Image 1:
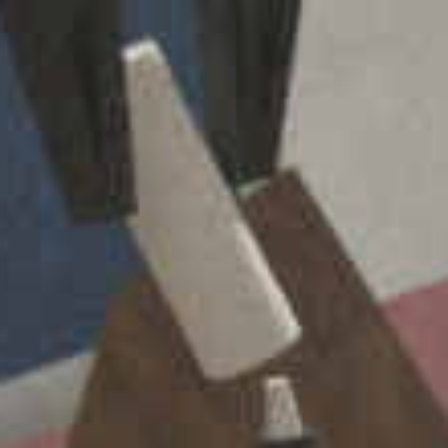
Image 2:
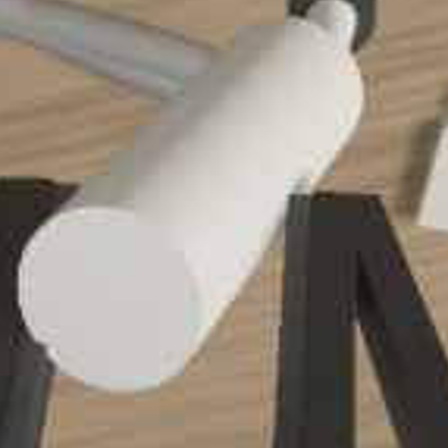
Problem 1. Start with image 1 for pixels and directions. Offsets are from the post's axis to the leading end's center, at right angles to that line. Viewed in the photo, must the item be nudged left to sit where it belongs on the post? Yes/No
No
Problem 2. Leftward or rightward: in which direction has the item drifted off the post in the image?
Leftward
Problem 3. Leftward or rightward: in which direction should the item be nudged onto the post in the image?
Rightward
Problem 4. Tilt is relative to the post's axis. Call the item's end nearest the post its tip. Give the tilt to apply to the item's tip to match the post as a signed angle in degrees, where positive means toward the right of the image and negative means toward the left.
-17.9°
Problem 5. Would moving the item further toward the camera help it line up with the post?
No
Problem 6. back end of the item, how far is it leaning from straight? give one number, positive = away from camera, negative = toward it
-2.0°
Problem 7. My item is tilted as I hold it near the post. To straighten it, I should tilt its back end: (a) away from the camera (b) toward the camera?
a
